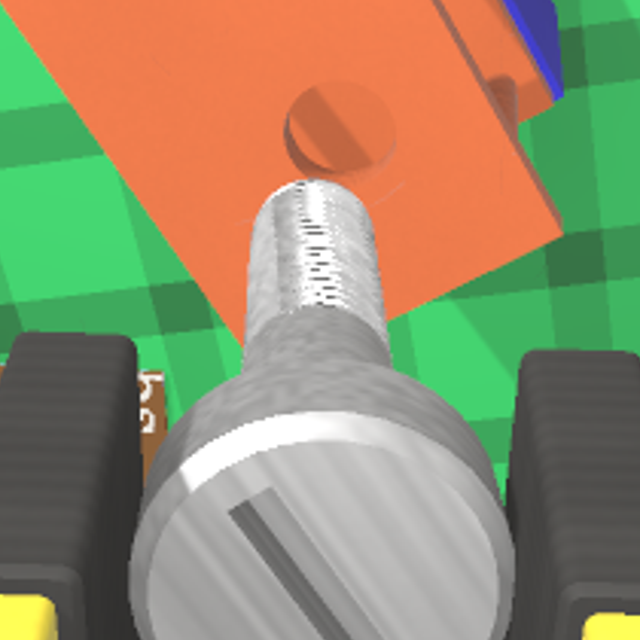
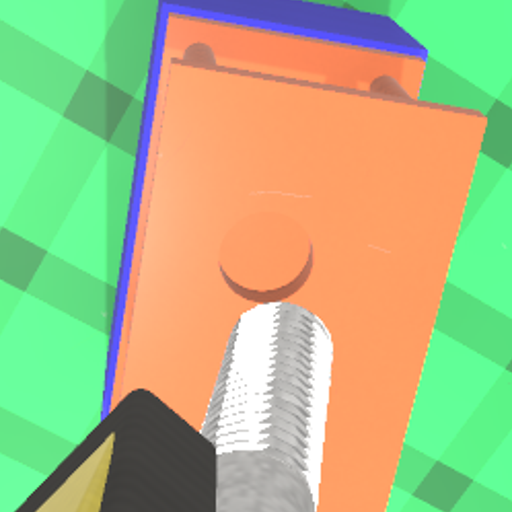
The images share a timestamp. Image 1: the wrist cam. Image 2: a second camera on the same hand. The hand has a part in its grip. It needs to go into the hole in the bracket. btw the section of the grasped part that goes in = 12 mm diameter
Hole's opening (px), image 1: [340, 135]
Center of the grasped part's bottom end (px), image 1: [313, 236]
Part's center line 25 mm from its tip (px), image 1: [315, 330]
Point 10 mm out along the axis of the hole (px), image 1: [332, 170]
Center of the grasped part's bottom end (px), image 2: [280, 348]
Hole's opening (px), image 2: [266, 258]
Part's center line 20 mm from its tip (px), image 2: [263, 430]
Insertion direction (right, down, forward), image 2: [-0.06, -0.43, 0.90]
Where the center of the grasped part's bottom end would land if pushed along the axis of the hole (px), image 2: [261, 265]
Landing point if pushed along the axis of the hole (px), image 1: [338, 125]
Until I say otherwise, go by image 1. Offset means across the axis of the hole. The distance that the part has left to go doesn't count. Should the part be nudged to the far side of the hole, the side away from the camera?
Yes
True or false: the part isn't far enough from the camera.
True
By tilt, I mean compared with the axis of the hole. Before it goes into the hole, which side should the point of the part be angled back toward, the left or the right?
It should be angled back toward the right.
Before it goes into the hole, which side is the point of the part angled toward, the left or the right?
It's angled toward the left.
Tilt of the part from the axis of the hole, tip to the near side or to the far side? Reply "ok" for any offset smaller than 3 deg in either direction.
Far side
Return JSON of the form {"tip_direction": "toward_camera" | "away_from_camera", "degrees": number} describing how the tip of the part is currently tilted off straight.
{"tip_direction": "away_from_camera", "degrees": 8}
